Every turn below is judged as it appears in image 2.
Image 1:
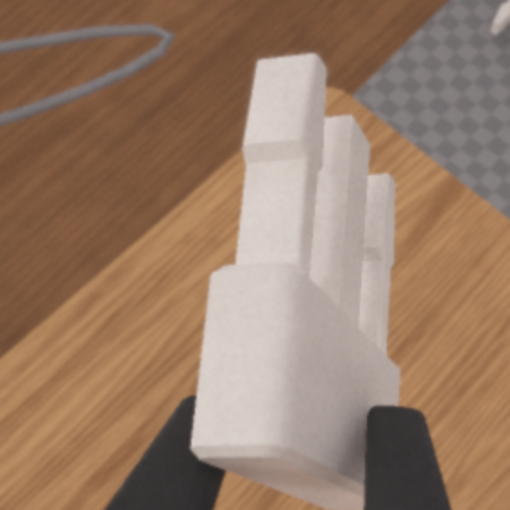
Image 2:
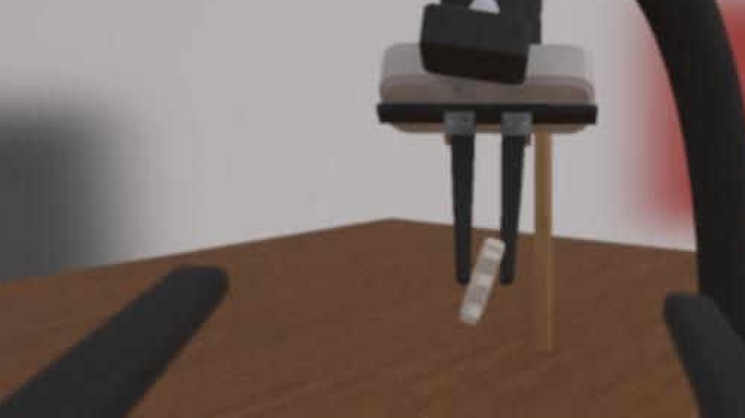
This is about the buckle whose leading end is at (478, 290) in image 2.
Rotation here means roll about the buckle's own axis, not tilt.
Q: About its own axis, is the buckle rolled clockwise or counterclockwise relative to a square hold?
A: clockwise

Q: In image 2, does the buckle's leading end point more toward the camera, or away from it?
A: toward
